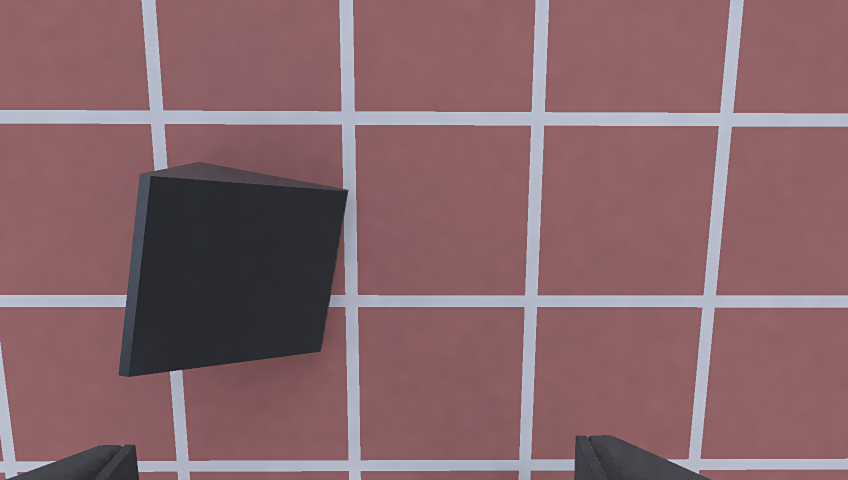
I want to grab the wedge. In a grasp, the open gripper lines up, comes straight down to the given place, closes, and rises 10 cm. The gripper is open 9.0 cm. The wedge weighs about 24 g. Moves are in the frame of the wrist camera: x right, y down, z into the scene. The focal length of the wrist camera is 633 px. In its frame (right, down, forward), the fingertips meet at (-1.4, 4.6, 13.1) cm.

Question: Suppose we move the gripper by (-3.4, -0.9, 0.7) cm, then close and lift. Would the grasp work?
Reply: No

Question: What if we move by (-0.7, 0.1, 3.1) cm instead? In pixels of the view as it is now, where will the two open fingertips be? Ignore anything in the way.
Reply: (166, 429) and (519, 422)

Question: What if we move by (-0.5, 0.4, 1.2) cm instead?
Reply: (138, 467) and (537, 459)
